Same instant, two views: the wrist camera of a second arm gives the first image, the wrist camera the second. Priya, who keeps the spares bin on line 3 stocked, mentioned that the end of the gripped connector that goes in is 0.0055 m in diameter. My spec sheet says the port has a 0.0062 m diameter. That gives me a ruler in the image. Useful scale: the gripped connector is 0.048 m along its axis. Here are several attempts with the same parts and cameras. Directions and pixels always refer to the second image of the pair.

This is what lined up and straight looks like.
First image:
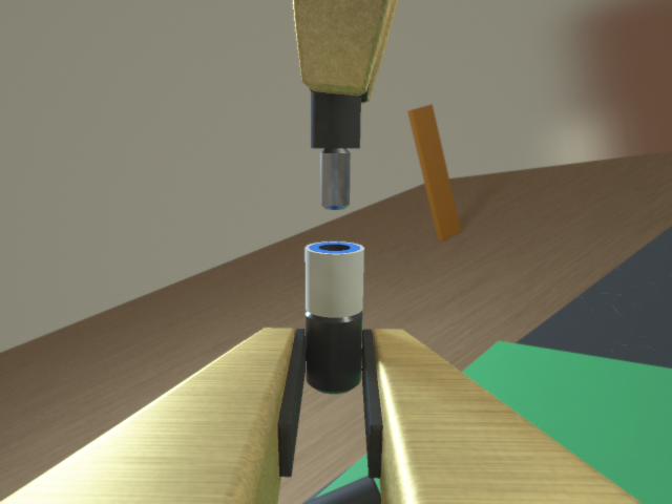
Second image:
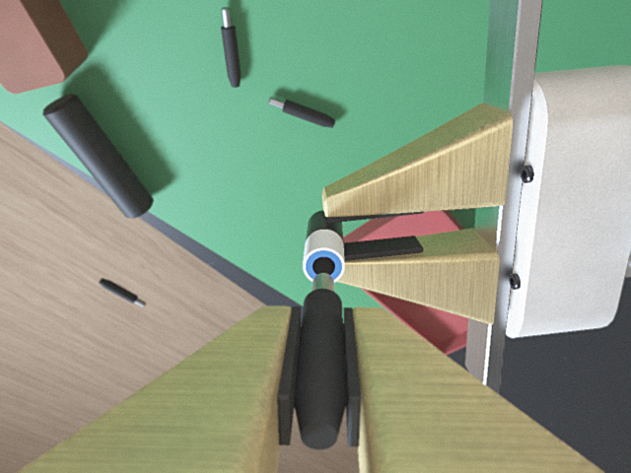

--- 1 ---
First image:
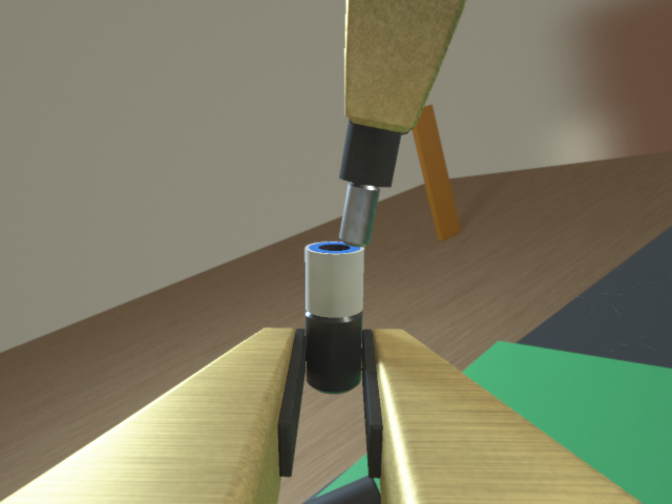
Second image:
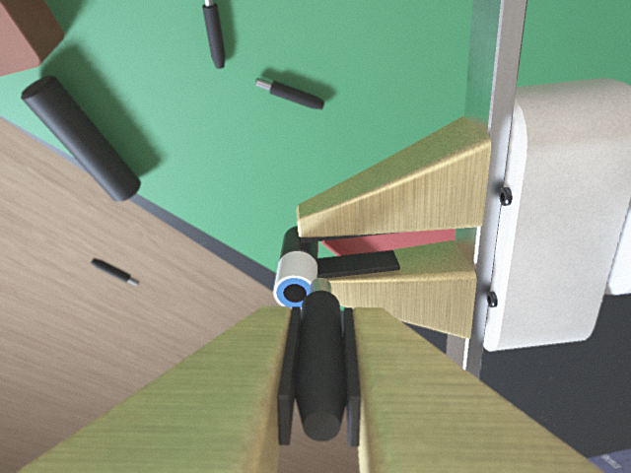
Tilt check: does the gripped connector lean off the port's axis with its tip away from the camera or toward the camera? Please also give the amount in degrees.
Away, 9.1°
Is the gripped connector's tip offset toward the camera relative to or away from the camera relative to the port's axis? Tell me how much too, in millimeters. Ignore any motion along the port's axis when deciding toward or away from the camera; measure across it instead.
Toward, 4.5 mm
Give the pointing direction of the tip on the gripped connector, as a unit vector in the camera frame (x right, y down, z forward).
[0.01, -0.35, 0.94]
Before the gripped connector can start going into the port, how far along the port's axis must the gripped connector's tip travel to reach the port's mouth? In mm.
2.2 mm
